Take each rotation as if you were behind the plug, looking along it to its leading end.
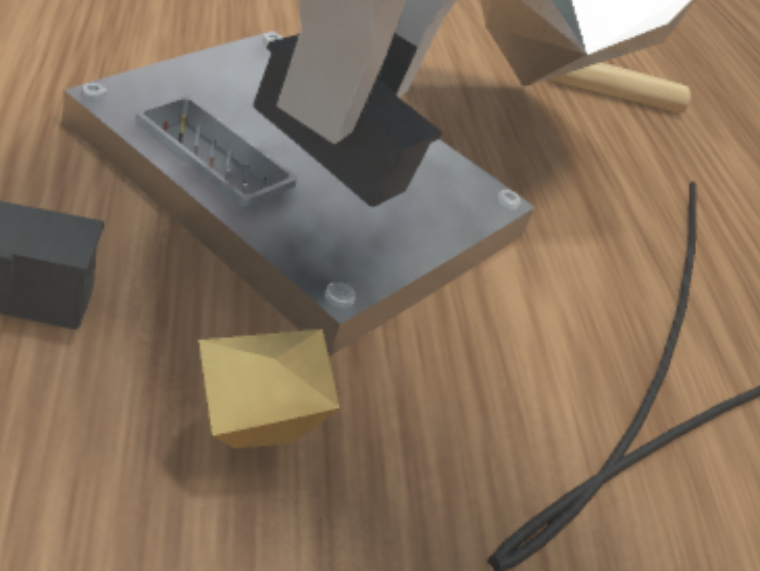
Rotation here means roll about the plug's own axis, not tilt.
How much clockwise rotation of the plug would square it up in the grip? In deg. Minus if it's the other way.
-10.1
